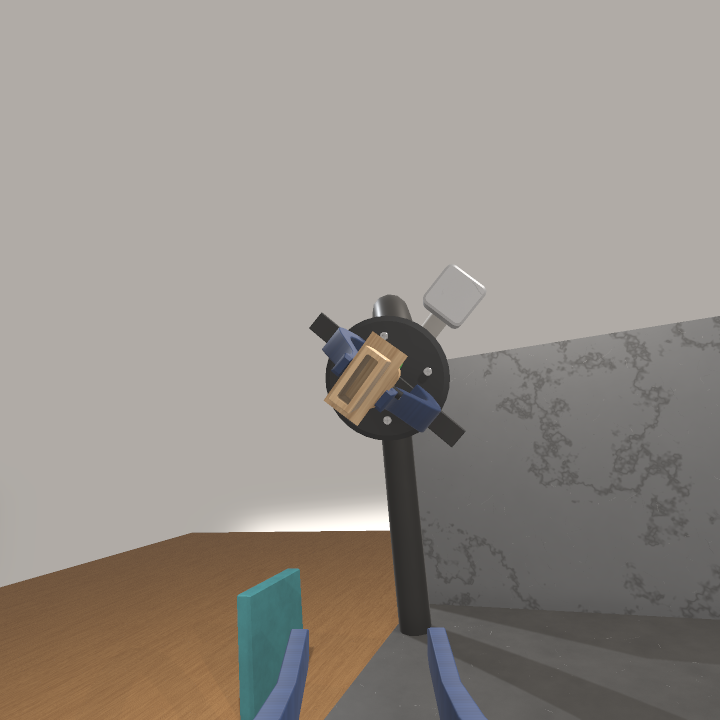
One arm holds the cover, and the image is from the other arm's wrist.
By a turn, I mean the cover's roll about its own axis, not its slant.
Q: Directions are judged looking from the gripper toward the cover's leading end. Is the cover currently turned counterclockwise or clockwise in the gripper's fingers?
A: clockwise

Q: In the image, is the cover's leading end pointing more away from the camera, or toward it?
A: toward

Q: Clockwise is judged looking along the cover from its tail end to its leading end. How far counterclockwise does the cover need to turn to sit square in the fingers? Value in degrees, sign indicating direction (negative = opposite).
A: 3.7

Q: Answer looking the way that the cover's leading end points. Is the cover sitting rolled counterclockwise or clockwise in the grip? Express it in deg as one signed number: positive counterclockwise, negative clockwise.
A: -3.7

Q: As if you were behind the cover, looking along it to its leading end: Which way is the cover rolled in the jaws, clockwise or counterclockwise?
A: clockwise
